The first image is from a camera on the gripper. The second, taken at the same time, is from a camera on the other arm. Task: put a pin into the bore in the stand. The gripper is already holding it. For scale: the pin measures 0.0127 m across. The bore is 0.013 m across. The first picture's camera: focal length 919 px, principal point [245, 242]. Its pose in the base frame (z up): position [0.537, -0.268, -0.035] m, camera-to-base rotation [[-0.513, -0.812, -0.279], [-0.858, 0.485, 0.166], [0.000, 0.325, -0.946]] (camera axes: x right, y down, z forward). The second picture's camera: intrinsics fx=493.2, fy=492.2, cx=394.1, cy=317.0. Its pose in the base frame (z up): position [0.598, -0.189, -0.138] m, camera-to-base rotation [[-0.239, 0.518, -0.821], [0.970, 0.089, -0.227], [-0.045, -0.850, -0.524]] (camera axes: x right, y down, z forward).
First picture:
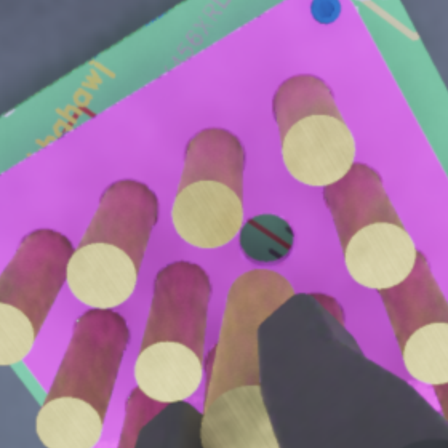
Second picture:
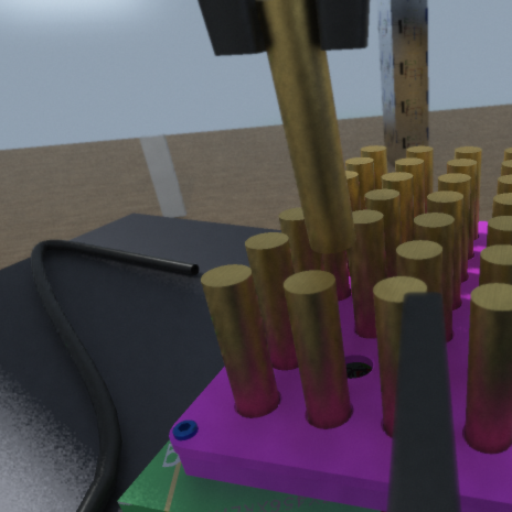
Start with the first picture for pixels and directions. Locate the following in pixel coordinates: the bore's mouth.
[266, 241]

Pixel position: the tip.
[261, 302]

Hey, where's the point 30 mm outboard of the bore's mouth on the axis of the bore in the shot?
[270, 289]

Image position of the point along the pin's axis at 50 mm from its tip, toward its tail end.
[254, 411]

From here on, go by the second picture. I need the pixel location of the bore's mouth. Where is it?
[353, 365]

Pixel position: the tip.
[333, 241]

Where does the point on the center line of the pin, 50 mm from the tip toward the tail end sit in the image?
[293, 35]

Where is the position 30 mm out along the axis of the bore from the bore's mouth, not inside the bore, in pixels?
[344, 284]

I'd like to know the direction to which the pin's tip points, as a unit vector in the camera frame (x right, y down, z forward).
[0.09, 0.79, 0.61]

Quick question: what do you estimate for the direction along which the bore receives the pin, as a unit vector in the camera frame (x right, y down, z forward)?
[0.04, 0.85, 0.52]

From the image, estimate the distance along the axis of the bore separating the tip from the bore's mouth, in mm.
45.6 mm

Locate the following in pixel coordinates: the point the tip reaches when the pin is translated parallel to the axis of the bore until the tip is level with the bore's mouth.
[348, 372]

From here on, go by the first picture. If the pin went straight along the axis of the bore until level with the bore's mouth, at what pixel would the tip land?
[258, 225]

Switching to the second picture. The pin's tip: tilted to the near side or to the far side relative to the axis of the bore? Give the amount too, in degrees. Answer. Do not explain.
Far side, 5°

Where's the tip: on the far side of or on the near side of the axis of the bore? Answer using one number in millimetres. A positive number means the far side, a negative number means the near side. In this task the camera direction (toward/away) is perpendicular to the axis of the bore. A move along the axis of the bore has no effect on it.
-3.9

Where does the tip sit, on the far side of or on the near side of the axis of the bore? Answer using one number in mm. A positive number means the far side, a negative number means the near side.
-3.9
